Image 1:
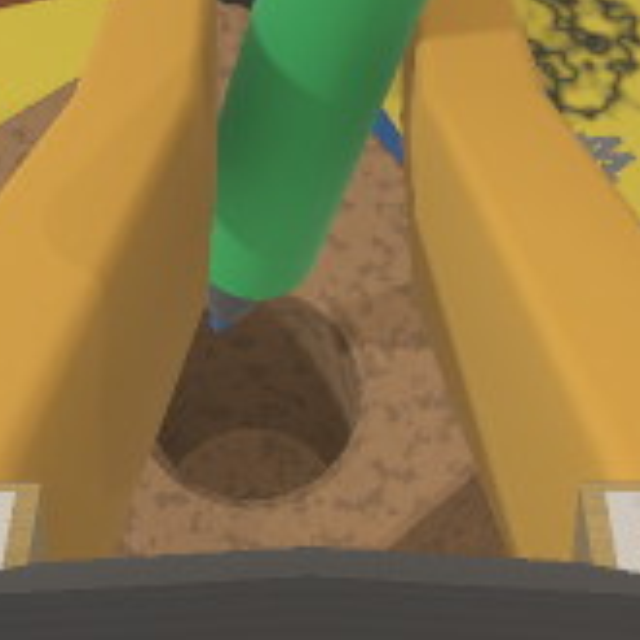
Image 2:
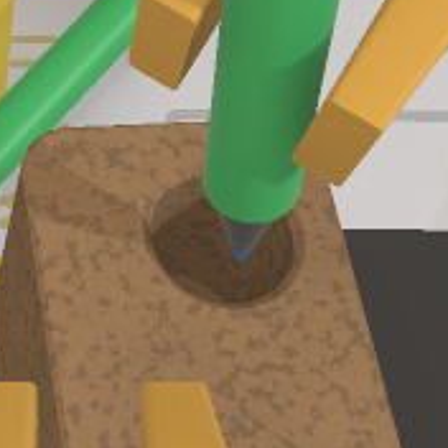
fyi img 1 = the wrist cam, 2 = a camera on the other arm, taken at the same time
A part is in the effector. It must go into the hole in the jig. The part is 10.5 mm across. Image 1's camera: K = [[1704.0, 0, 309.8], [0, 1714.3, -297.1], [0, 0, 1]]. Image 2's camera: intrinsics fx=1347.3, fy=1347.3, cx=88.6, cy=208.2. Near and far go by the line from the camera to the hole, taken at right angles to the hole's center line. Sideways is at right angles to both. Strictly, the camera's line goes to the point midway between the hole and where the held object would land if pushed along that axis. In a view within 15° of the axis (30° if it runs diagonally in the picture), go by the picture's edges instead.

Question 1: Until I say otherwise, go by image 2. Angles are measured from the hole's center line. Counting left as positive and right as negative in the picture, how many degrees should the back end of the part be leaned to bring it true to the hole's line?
-10°
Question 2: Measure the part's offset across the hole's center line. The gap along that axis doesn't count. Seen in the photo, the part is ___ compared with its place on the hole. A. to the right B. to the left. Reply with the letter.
A
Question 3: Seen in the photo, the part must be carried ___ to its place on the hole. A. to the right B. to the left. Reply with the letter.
B
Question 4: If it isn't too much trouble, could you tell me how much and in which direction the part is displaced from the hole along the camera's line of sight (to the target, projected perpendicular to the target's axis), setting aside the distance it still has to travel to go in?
4 mm toward the camera
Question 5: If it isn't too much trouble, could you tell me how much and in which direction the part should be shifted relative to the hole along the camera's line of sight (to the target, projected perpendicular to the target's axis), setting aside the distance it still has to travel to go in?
4 mm away from the camera
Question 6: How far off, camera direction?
4 mm too close to the camera.
